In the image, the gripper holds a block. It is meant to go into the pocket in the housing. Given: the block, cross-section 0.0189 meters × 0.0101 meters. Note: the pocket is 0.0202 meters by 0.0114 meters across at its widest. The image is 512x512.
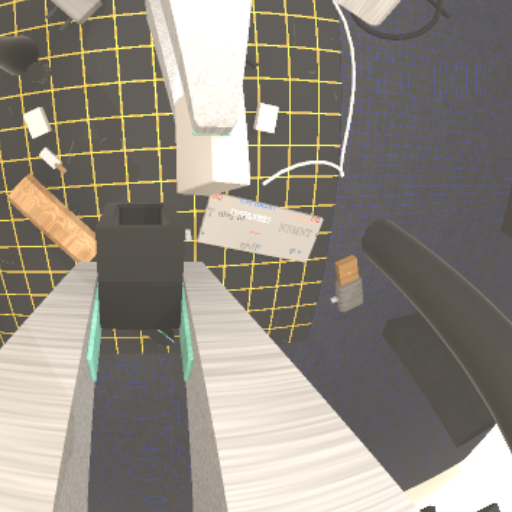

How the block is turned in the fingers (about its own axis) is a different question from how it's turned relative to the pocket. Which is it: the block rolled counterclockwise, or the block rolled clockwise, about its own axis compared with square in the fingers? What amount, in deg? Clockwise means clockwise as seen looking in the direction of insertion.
Counterclockwise, 22 degrees

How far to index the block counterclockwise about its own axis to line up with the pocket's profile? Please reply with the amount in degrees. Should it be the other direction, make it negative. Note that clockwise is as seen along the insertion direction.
-18

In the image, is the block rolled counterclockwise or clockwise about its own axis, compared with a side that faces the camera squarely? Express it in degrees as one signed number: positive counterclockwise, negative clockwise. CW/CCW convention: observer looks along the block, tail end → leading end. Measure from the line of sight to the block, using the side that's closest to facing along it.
31

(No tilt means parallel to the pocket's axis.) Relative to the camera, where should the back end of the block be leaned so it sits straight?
Toward the camera

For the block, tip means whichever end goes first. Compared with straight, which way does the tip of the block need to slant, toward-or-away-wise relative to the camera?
Away from the camera
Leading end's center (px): [211, 189]
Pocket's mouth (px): [140, 213]
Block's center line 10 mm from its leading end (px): [209, 150]
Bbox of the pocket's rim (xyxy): [113, 204, 167, 223]
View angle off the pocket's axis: 77 degrees
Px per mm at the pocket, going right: 4.1
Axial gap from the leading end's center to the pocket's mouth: 6 mm
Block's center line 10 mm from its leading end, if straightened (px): [212, 148]
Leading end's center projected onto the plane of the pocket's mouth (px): [210, 213]
